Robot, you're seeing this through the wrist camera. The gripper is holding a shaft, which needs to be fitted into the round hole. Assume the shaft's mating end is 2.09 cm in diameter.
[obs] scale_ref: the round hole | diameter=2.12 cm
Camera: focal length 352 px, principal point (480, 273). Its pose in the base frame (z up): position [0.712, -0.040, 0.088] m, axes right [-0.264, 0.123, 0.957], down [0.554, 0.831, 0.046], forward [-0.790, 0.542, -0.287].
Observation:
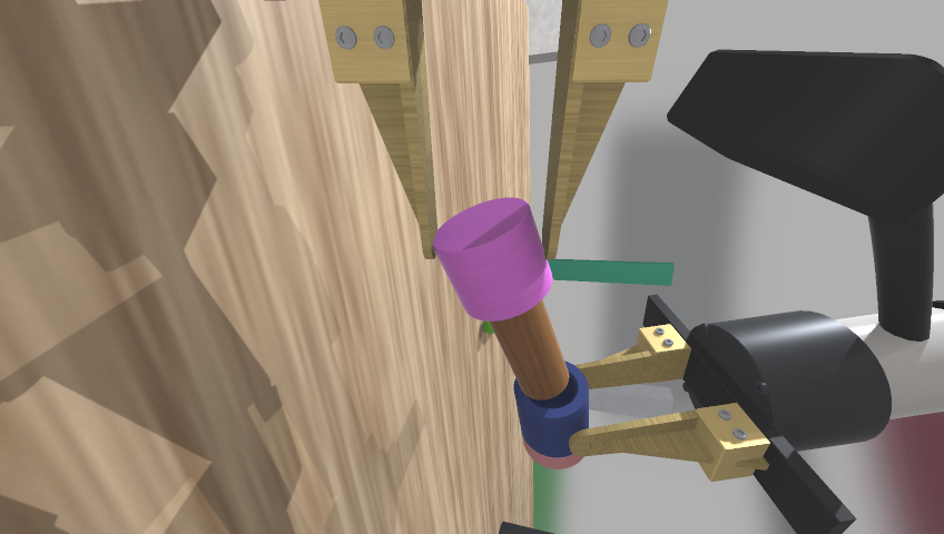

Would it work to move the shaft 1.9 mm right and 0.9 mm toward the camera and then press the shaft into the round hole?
Not yet. Tilt the shaft's tail end 11° right, pivoting on its tip. Then make that move, and slide it straight in.
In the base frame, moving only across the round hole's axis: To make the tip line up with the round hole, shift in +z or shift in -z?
+z
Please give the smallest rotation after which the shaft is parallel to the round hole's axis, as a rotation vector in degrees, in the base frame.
[-11, 0, -3]
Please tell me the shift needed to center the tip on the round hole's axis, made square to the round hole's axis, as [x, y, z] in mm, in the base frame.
[0.5, -0.1, 2.0]
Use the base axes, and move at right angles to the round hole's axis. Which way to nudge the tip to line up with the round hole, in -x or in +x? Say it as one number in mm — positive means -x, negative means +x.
-0.5
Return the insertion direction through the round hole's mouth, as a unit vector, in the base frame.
[0.00, 1.00, 0.05]
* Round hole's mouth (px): (550, 385)
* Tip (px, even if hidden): (545, 381)
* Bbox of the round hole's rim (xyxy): [525, 366, 576, 407]
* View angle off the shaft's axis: 41°
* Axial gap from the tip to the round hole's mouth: 1.8 mm
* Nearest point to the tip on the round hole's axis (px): (550, 382)
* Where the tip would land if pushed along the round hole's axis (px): (545, 384)
